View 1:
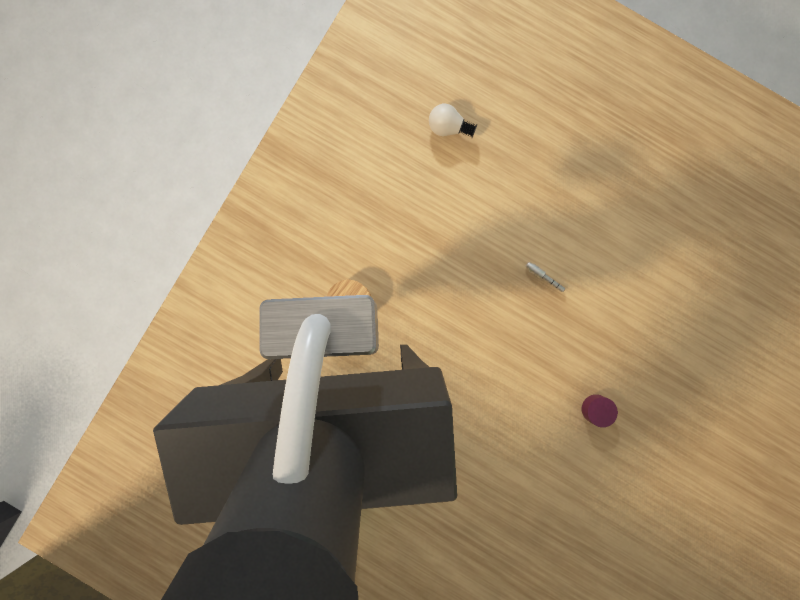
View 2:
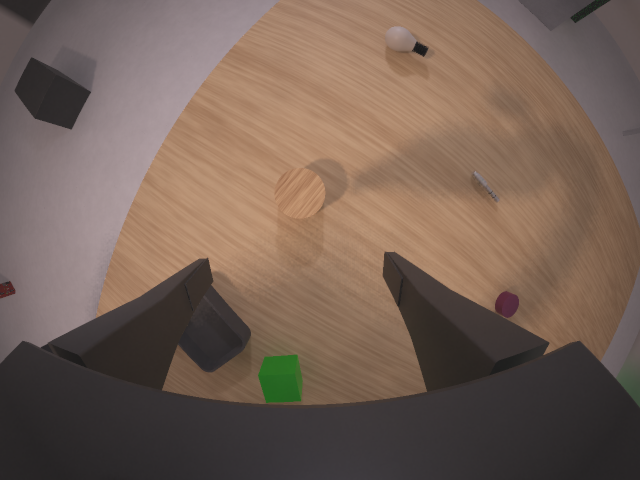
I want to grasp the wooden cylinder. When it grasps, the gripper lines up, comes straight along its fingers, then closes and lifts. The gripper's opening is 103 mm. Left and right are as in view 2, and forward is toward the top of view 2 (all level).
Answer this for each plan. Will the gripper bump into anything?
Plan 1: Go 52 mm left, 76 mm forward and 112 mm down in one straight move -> Yes
